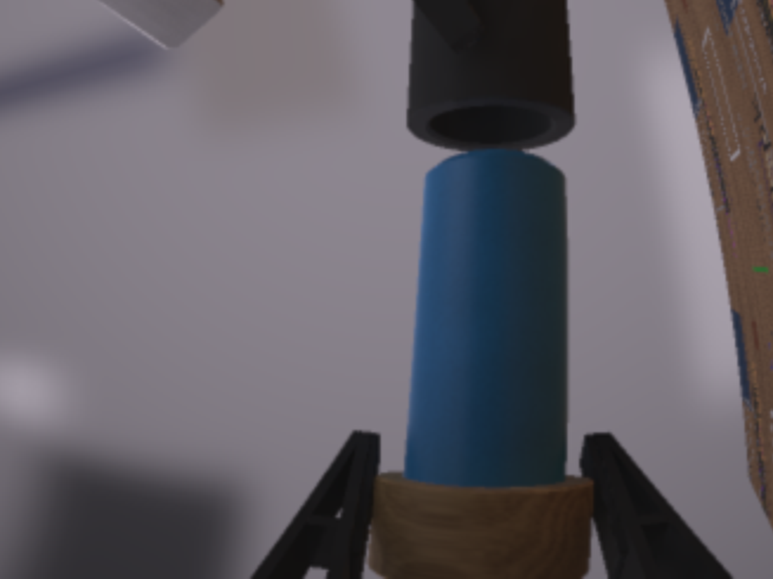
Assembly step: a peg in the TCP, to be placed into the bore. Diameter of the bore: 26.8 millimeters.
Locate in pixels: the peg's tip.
(495, 173)
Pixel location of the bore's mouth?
(490, 129)
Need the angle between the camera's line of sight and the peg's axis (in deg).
68 degrees
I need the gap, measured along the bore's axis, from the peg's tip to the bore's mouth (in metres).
0.014 m
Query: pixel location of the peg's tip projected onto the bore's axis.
(490, 191)
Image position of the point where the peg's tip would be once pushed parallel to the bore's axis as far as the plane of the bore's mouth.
(495, 104)
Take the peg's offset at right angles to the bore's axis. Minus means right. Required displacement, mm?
1 mm
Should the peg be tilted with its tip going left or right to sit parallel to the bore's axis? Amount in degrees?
0 degrees
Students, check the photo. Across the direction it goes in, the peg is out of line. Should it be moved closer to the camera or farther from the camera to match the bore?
Farther
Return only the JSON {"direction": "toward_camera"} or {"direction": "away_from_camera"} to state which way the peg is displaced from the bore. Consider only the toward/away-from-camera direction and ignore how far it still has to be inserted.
{"direction": "toward_camera"}
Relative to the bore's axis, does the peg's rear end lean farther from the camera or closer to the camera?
Closer
